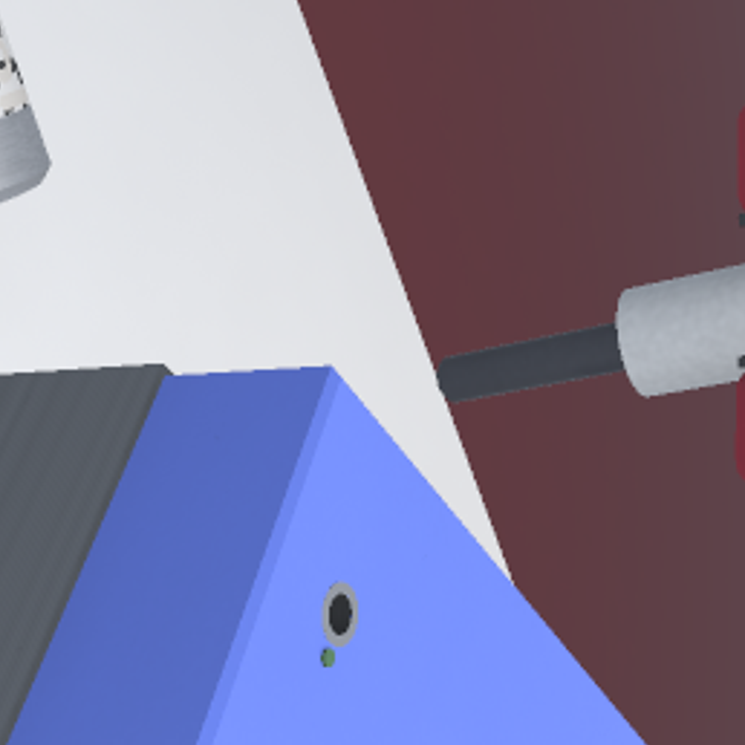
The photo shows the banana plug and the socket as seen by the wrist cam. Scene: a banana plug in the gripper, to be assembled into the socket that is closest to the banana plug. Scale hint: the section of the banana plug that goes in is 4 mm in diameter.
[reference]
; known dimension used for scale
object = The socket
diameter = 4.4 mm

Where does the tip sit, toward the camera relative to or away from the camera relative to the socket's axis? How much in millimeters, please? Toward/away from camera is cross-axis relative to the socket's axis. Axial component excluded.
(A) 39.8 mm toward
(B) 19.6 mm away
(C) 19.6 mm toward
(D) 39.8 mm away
C

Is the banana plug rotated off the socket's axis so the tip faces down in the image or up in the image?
Down

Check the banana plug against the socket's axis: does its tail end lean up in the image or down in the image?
Up

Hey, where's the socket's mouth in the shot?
[340, 614]

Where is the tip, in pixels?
[444, 380]

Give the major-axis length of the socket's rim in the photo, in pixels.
42 px

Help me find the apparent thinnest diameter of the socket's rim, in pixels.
23 px

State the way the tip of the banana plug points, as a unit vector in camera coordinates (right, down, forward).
[-0.90, 0.14, 0.41]

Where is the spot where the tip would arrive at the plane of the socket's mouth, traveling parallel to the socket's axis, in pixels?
[219, 393]

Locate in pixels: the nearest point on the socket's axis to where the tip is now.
[545, 619]

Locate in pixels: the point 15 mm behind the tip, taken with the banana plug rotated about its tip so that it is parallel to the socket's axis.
[606, 372]
